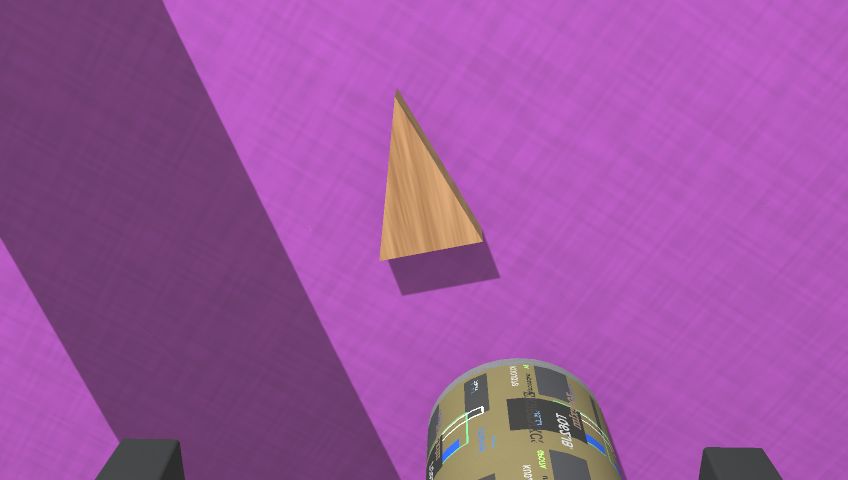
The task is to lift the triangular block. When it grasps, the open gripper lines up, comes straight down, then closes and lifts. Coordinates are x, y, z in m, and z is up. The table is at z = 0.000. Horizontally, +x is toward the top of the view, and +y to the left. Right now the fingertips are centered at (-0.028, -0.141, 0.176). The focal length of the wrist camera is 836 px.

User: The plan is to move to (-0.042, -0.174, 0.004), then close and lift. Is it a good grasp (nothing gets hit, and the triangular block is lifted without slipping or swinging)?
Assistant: No.

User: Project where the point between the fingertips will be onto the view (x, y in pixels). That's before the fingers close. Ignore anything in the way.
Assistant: (533, 191)

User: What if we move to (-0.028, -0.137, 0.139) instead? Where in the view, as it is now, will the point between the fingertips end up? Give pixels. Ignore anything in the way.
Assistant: (423, 351)

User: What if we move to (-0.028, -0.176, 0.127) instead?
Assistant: (597, 324)

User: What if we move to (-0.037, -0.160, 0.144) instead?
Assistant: (530, 400)

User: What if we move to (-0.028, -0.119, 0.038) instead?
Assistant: (373, 187)
